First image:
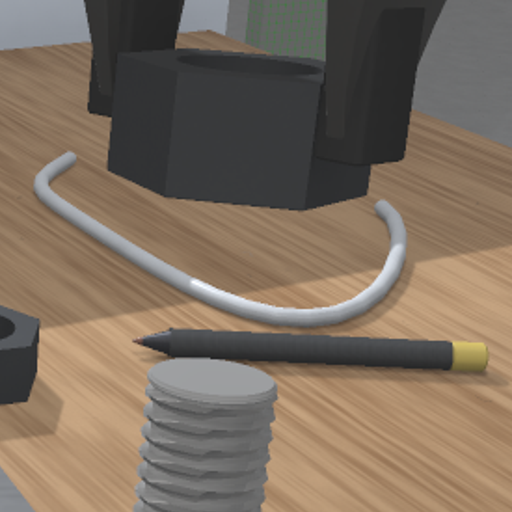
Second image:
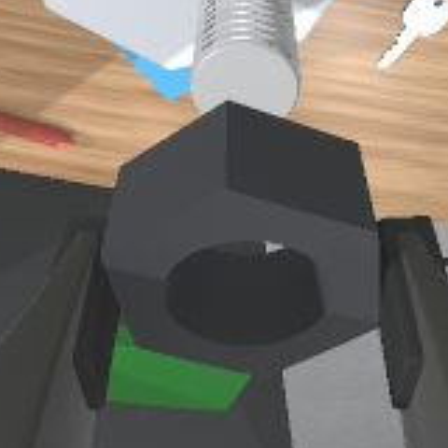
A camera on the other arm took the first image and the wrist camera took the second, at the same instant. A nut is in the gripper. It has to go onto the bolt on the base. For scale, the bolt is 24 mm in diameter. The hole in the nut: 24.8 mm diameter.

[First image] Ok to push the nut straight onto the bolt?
Yes. It's lined up and straight, so slide it straight on.
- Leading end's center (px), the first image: [234, 183]
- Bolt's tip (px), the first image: [212, 376]
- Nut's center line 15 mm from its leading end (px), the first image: [245, 96]
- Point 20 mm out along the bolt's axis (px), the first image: [224, 267]
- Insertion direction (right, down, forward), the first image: [-0.05, 0.96, 0.28]
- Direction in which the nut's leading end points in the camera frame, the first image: [-0.06, 0.96, 0.28]
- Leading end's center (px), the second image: [246, 205]
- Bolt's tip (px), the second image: [245, 90]
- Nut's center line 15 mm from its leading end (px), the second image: [246, 271]
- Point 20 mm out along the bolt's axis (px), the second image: [245, 150]
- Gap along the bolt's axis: 35 mm
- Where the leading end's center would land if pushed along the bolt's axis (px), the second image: [246, 91]
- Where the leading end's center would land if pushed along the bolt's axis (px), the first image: [213, 376]
